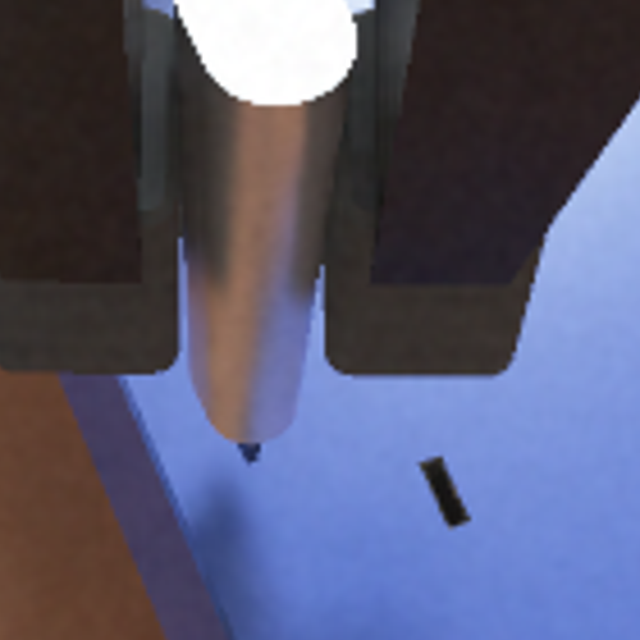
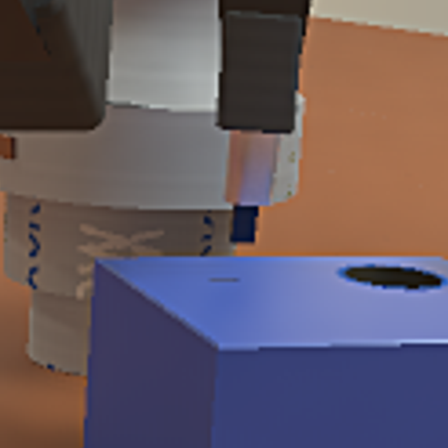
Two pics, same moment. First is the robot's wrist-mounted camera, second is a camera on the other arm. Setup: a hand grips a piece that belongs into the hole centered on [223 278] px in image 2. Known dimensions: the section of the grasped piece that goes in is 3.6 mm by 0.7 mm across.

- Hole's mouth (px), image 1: (444, 492)
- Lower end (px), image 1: (240, 436)
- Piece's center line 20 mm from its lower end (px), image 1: (250, 255)
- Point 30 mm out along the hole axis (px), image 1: (502, 247)
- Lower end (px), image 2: (241, 243)
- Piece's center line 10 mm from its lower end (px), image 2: (250, 176)
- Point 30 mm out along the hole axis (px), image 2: (239, 65)
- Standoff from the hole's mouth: 3.0 mm
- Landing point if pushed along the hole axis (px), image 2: (240, 263)
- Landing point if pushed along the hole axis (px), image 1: (239, 456)
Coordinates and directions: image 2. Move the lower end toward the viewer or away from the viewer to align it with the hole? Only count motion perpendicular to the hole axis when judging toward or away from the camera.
Toward
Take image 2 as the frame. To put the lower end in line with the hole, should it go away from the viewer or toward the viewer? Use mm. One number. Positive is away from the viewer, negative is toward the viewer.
-11.5
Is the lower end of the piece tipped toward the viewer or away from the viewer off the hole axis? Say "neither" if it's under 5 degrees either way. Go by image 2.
neither
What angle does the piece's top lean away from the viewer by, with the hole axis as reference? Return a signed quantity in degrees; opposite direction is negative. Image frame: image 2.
-1
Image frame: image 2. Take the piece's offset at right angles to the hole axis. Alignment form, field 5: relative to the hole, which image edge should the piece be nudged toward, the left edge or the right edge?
Left edge
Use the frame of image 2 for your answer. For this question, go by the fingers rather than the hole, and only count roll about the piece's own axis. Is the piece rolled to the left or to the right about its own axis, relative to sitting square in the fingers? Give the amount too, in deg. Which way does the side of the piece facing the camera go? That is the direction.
23 degrees right
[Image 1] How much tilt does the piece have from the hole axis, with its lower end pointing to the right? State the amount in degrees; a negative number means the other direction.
0
